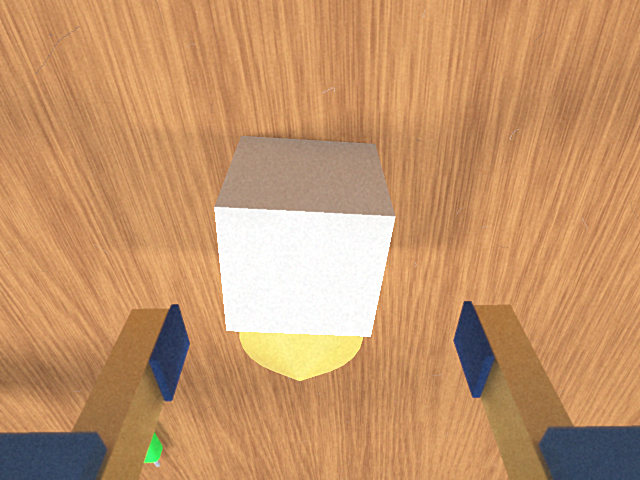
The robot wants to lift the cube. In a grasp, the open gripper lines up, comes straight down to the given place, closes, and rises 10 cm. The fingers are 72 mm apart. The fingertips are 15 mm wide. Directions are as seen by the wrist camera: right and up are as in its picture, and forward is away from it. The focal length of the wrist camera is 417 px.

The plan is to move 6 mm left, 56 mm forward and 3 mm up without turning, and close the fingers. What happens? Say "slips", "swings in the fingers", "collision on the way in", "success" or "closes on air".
closes on air

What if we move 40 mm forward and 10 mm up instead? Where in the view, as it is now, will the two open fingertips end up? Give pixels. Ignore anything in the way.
[221, 273] and [420, 271]

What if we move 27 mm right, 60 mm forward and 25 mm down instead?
[298, 355] and [475, 353]

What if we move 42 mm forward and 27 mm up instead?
[222, 226] and [419, 224]

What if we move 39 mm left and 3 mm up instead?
[38, 312] and [310, 309]

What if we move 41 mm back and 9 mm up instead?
[104, 320] and [539, 315]

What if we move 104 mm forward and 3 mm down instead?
[250, 288] and [390, 286]

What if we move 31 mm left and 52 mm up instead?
[66, 127] and [339, 123]

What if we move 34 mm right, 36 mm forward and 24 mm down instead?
[315, 371] and [520, 369]
